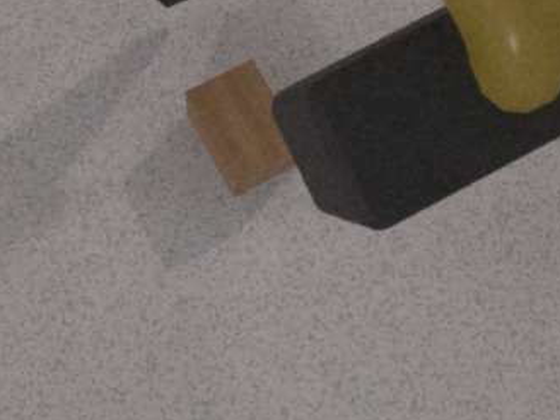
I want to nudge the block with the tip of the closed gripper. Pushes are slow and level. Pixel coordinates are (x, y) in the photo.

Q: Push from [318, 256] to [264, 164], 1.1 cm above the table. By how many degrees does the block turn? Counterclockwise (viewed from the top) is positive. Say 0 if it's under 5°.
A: 0
